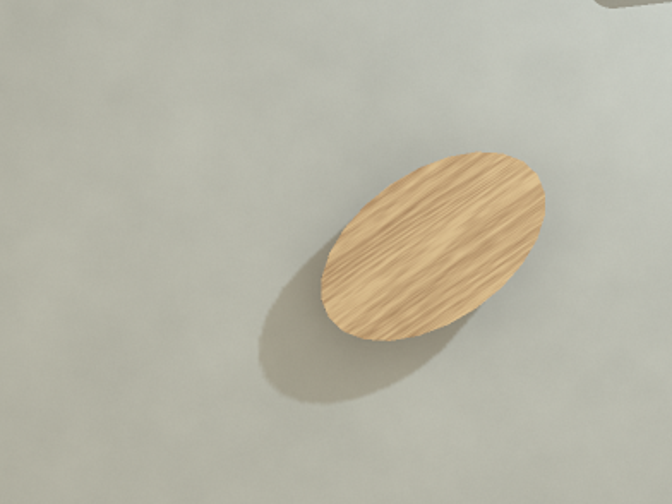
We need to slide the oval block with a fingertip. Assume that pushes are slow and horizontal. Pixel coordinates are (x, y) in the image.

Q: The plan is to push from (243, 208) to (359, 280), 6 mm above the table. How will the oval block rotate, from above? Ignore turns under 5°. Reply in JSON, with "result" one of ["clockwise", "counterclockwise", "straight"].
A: {"result": "counterclockwise"}

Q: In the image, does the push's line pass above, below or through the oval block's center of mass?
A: Below it

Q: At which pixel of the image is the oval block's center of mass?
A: (431, 247)

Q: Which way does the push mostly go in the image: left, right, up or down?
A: right
